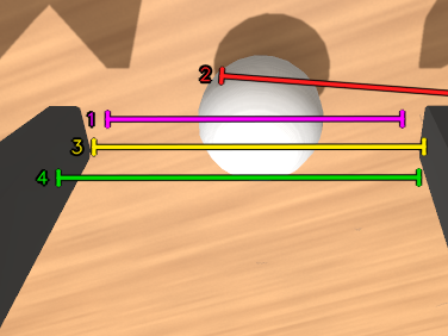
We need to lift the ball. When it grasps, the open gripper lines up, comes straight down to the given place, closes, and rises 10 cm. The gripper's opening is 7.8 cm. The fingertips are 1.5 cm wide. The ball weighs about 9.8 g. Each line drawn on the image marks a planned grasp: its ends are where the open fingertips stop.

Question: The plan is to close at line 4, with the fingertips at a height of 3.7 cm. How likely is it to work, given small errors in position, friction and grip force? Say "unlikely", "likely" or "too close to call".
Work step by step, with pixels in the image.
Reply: Open fingertips: (58, 177) and (418, 177)
Way in: clear.
Between the pads: nothing. They close 0.6 cm short of it.
Answer: unlikely
